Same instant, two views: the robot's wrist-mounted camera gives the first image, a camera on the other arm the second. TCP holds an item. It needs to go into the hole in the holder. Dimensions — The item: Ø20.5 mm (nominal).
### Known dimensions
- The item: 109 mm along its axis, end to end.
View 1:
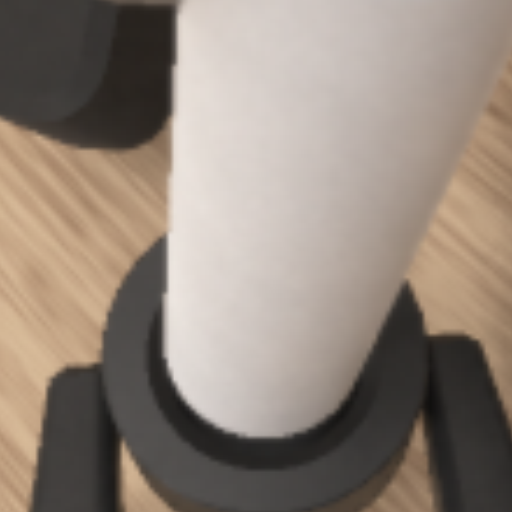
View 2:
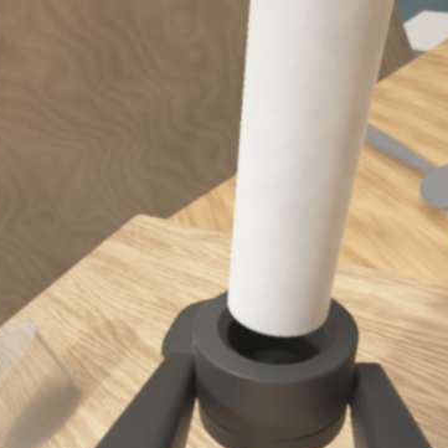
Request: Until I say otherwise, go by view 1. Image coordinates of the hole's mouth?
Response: x=264, y=355
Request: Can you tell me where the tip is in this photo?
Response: x=263, y=341
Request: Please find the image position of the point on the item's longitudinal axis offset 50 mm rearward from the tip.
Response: x=301, y=189
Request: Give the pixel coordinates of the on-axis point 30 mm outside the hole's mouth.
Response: x=259, y=280
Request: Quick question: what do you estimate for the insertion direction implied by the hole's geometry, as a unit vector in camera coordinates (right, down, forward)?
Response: [-0.03, 0.48, 0.88]
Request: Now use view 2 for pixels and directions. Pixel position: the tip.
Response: x=278, y=305
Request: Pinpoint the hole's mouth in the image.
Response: x=277, y=326
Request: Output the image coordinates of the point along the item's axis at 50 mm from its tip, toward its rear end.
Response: x=317, y=33
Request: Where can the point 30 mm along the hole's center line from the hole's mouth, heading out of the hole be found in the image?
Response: x=283, y=190
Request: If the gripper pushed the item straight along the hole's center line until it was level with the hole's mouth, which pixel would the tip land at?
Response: x=277, y=325
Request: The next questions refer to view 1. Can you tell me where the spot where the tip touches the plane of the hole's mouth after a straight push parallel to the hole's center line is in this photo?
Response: x=264, y=353
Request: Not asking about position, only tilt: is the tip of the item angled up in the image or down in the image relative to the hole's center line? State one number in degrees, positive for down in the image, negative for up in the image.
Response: 0
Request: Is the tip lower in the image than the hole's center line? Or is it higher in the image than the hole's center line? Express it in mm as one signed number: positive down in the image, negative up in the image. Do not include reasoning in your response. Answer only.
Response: -0.2
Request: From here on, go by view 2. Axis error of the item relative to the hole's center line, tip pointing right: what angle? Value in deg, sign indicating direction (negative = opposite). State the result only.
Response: -4
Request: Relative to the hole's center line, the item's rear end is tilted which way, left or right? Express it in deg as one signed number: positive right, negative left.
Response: 4
